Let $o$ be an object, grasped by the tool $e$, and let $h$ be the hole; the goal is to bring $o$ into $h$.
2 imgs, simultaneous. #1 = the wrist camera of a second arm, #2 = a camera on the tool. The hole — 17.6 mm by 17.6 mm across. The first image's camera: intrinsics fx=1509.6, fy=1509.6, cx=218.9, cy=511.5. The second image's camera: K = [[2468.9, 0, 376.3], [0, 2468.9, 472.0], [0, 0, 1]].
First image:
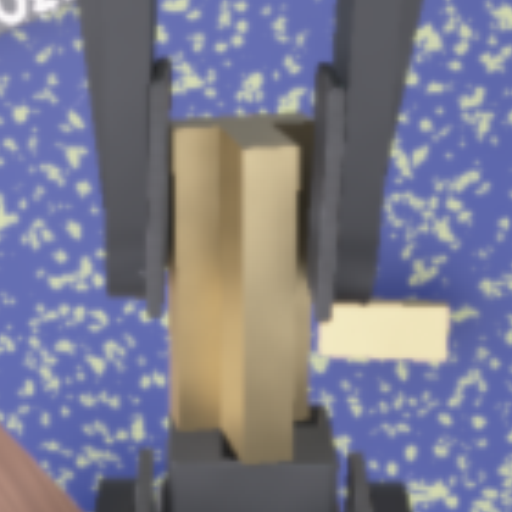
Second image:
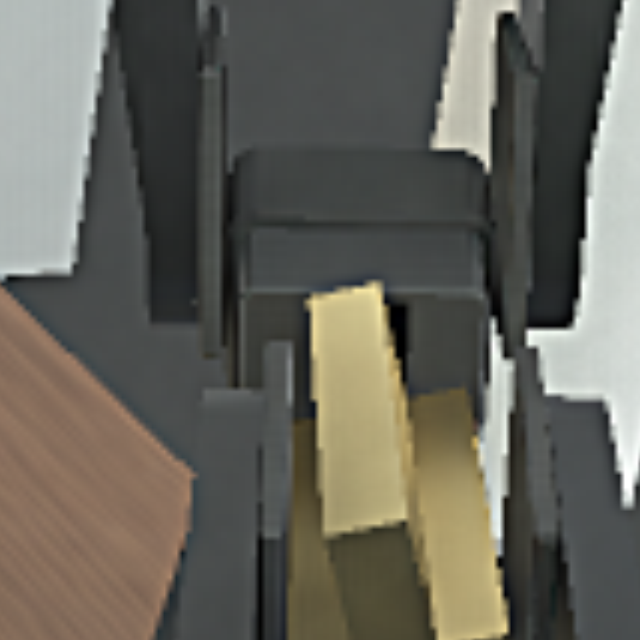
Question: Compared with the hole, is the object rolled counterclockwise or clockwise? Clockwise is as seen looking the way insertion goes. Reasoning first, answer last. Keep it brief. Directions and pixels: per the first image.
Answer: Across its tip, its midline runs from [184, 441] to [315, 428]
Matched to the hole, that would run from [183, 435] to [317, 434]
So it's rolled about 13° counterclockwise
Final answer: counterclockwise

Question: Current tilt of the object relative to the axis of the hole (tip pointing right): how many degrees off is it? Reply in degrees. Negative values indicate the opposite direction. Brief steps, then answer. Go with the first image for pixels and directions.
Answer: Tip at [250, 435]
30 mm back along its center line: [251, 185]
If it were straight, that would be at [257, 183]
The difference has a component of 6.3 px left
At about 9.06 px/mm, that's 6.3 / 9.06 = 0.7 mm
Its tail end leans asin(0.7 / 30) = 1° that way, so its tip points right
Final answer: 1

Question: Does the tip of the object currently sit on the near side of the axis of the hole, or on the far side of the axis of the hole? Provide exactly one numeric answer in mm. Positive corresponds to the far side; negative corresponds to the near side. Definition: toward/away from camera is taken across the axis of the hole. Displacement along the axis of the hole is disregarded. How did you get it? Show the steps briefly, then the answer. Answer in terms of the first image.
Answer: The first image: tip at [250, 435], hole at [250, 431]
The second image: tip at [364, 376], hole at [362, 396]
Let g be the gap along the axis, d the offset away from the first image's camera, and s the offset to the right in the first image
s ≈ 0.0 mm
In the first image it looks -0.4 mm out along the axis: 0.93 g + 0.37 d = -0.4
In the second image it looks -1.7 mm out along the axis: 0.51 g + 0.85 d - 0.08 s = -1.7
Solving: g = 0.5 mm, d = -2.3 mm
Final answer: -2.3

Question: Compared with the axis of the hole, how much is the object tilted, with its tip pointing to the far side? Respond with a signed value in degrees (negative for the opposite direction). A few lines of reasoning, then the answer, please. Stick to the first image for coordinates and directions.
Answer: If it were straight, the object would be seen about 68° from end-on
It's seen about 66° from end-on
Its tail end leans 68 - 66 = 2° to the near side, so its tip points to the far side
Final answer: 2

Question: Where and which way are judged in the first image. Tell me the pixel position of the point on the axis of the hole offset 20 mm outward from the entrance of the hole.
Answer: [255, 270]

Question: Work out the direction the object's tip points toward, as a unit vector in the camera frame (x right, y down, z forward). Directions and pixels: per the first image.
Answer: [0.01, 0.89, 0.45]

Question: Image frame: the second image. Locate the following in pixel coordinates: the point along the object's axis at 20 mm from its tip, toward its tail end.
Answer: [377, 503]

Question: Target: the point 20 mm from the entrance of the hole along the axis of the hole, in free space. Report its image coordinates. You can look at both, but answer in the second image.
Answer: [367, 532]

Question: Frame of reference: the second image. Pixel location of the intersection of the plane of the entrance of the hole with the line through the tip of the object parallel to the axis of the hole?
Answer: [364, 373]

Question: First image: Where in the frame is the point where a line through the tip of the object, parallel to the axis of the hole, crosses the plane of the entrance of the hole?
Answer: [250, 438]

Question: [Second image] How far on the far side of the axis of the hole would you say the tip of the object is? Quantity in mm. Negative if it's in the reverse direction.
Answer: -2.2

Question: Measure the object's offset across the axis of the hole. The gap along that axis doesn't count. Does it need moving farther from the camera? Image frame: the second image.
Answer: Yes.
